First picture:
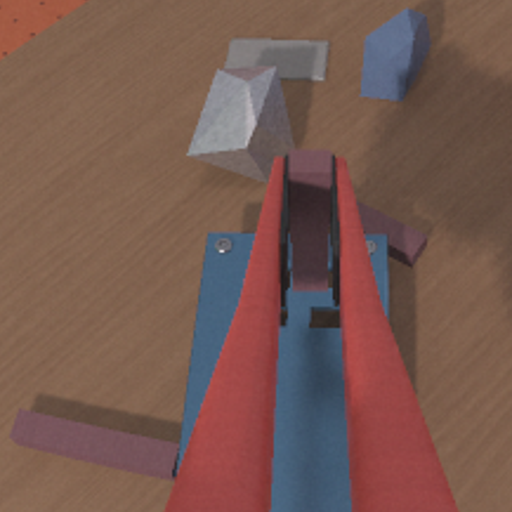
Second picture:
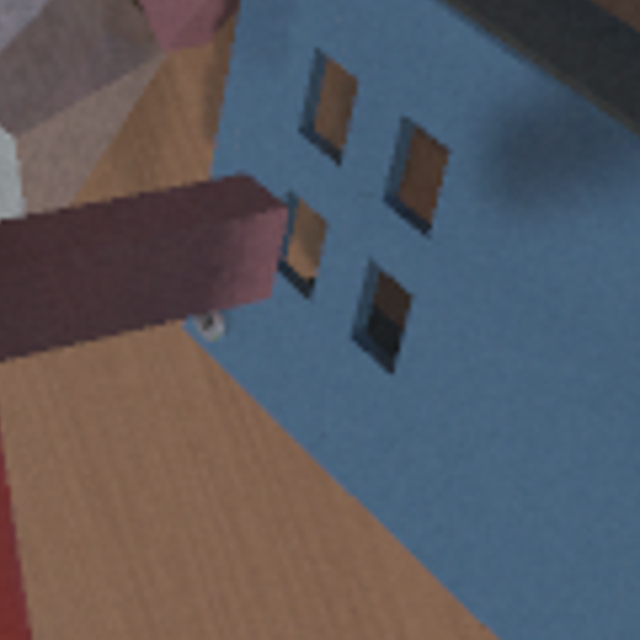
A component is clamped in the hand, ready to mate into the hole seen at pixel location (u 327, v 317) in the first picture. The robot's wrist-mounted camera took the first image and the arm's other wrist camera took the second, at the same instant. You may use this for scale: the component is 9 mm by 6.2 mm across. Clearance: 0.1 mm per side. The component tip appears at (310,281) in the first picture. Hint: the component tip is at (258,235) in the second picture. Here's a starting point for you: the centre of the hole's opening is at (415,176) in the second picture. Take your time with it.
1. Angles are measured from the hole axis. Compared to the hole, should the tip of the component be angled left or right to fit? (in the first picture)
Right.
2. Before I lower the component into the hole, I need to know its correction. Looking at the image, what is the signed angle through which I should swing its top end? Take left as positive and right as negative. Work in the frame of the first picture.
2.9°
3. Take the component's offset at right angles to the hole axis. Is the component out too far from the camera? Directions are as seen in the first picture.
Yes
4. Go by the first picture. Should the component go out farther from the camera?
No
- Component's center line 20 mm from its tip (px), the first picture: (309,237)
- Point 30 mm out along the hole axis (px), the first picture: (322,257)
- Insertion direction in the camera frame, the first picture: [0.03, 0.61, 0.79]
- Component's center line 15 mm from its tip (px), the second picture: (110,267)
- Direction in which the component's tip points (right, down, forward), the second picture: [0.85, -0.10, 0.52]
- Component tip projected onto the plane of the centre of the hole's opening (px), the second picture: (387,198)
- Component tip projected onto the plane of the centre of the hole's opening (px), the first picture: (312,308)
